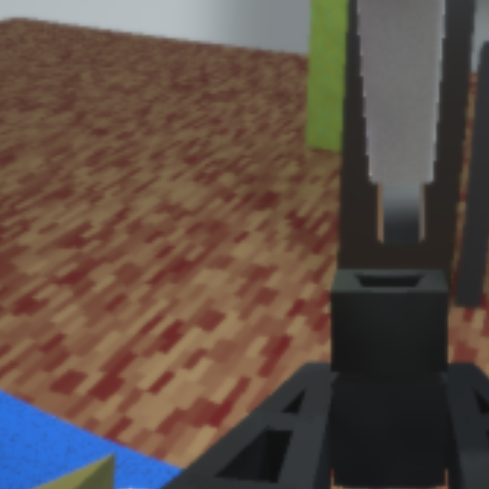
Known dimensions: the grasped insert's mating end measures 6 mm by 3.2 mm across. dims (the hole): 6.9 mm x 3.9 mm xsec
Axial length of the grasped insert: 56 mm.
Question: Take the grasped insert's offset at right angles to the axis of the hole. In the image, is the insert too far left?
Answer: No

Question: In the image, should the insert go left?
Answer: Yes

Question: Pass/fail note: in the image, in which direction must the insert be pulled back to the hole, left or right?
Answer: Left

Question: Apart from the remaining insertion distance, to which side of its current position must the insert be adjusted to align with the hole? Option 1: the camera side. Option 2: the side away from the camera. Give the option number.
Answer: 1

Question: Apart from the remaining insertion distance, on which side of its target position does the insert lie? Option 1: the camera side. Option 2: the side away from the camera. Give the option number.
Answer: 2
